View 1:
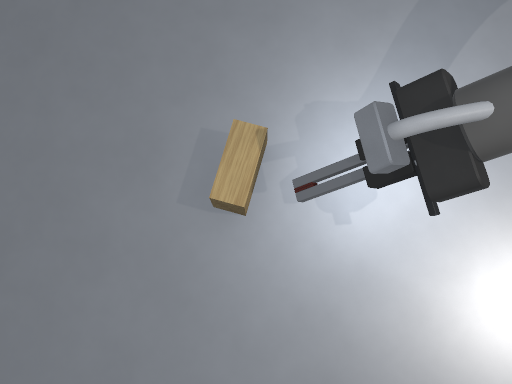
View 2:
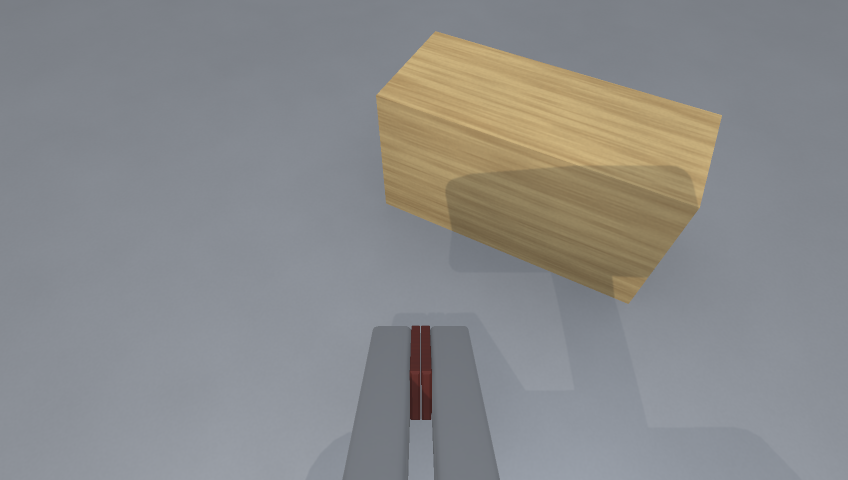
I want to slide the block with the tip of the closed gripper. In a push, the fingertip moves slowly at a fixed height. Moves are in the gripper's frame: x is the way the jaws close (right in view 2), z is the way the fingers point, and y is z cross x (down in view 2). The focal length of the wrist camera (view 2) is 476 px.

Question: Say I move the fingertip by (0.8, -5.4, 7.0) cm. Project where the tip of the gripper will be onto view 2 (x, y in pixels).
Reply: (442, 117)

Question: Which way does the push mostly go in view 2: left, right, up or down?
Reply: up

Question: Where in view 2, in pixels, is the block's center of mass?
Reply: (530, 165)

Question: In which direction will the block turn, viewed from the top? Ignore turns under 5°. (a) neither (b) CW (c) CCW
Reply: b
